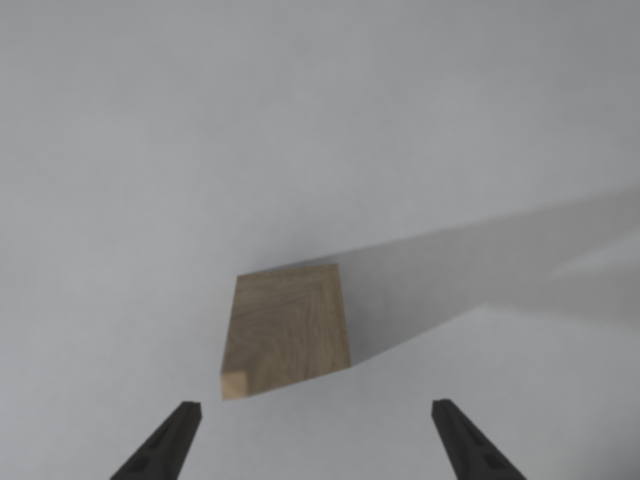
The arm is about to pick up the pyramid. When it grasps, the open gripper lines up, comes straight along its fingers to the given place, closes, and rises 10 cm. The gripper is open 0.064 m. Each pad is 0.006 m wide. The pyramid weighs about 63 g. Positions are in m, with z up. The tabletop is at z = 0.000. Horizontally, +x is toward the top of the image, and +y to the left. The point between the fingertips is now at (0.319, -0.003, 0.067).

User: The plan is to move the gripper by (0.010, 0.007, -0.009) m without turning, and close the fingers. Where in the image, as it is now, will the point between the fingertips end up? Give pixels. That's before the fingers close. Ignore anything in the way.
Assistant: (292, 365)

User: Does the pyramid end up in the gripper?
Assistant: Yes.
